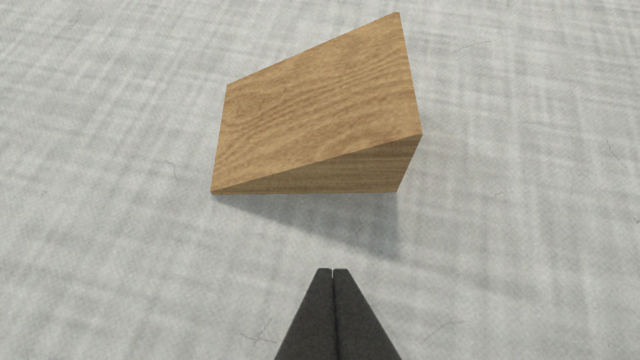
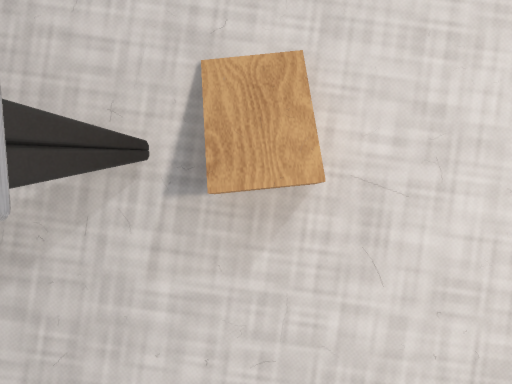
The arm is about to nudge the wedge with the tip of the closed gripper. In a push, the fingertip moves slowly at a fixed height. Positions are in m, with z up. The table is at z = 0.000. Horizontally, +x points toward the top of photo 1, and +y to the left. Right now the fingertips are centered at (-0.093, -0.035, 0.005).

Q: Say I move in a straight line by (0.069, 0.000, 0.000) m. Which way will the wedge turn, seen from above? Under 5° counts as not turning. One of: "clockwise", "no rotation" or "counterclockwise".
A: no rotation
